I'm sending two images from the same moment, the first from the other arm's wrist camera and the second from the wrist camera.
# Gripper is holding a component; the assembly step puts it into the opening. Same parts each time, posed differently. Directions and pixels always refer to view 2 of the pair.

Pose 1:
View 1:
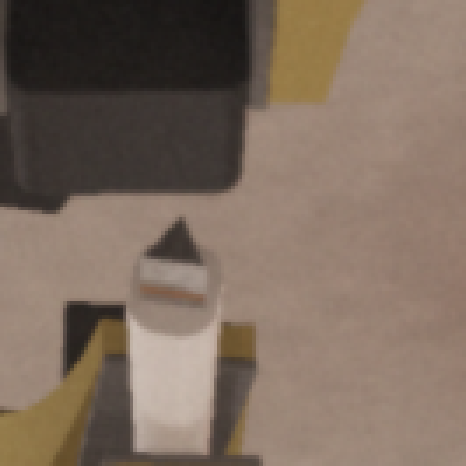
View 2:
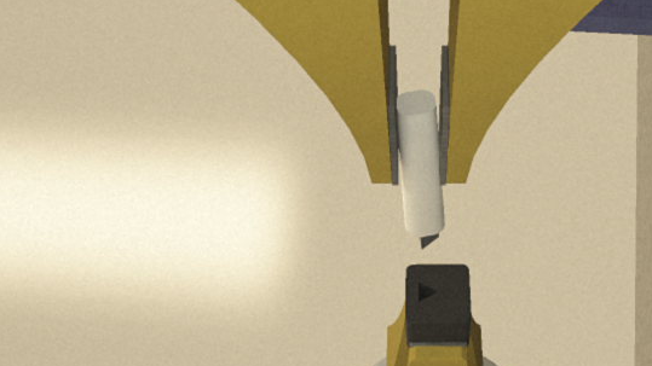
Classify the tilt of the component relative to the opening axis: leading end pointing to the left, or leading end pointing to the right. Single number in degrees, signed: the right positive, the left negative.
2

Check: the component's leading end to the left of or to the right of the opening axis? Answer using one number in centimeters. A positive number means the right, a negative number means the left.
0.04

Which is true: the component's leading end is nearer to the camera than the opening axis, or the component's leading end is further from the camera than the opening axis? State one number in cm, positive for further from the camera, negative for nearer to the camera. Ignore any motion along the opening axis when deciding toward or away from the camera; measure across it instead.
0.40

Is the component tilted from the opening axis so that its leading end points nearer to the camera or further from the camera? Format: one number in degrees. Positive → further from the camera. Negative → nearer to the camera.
0
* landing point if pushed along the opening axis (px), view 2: x=426, y=279

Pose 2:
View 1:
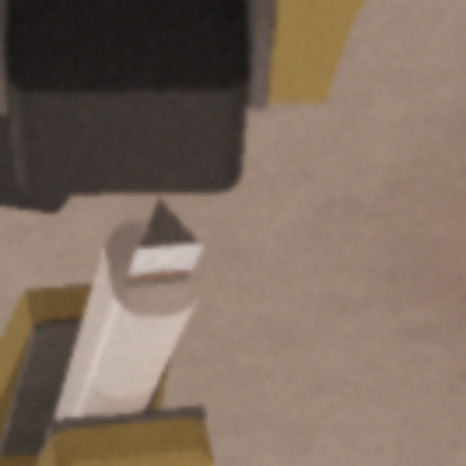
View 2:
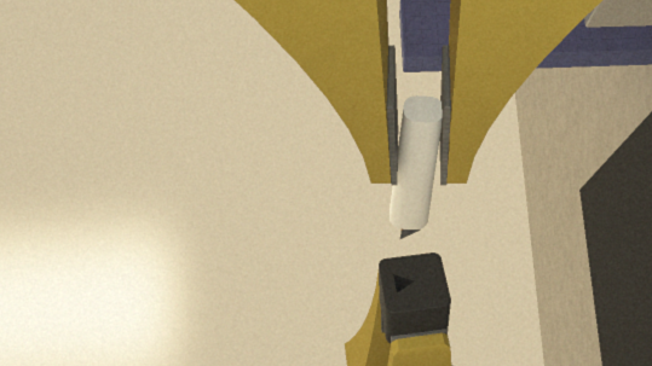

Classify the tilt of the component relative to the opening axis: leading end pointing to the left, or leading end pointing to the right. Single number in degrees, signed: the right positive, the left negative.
-3

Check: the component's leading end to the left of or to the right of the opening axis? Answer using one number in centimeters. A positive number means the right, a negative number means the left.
0.10

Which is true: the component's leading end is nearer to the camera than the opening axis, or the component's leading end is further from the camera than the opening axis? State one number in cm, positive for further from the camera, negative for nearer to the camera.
0.34

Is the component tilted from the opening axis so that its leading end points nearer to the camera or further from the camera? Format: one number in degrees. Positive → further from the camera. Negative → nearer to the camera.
9
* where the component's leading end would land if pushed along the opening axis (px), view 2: x=405, y=272

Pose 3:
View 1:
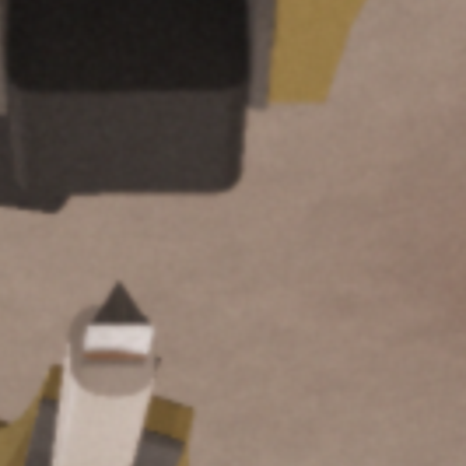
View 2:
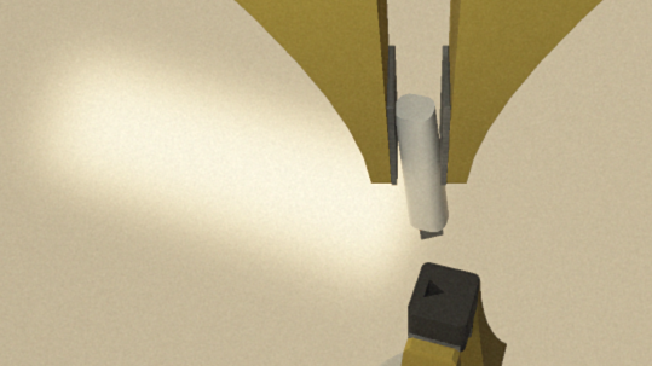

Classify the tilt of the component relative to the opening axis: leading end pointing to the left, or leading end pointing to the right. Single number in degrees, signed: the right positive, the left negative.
5

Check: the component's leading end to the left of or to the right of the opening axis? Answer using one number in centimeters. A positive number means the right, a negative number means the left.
-0.10

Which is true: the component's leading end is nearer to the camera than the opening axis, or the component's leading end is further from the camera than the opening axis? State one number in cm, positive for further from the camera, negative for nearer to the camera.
-0.08

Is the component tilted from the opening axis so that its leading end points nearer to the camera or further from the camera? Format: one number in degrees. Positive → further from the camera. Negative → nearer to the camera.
5
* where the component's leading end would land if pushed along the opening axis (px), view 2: x=429, y=292
